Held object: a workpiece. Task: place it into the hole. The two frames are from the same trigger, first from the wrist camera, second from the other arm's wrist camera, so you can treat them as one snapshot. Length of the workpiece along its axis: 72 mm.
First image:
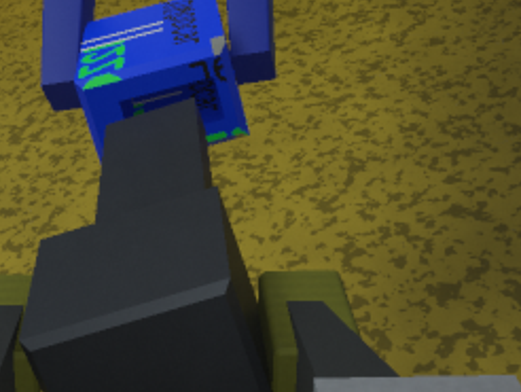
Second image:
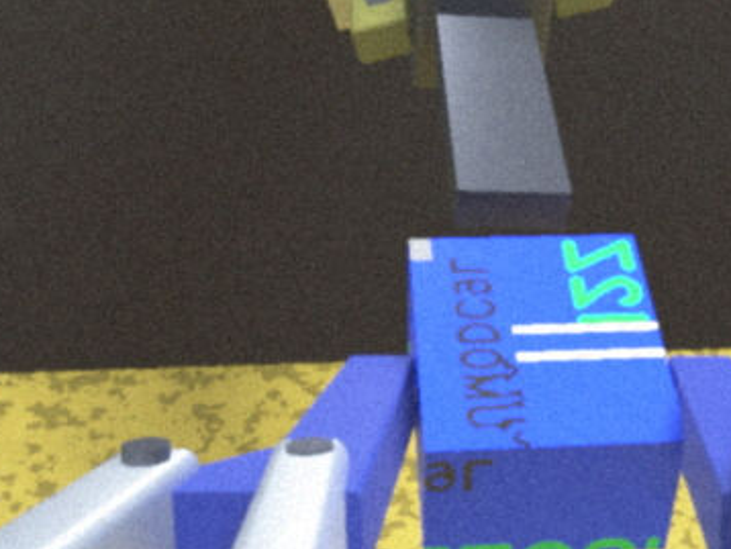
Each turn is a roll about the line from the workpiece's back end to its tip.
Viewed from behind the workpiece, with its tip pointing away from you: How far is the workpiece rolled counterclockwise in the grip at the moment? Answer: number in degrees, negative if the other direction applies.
+18
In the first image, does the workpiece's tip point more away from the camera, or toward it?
Away
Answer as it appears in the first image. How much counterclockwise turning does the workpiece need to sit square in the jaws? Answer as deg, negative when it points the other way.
-18
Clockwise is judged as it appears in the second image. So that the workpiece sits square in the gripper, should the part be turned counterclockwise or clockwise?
Counterclockwise
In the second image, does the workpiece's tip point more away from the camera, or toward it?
Toward
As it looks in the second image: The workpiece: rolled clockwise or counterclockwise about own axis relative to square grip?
Clockwise
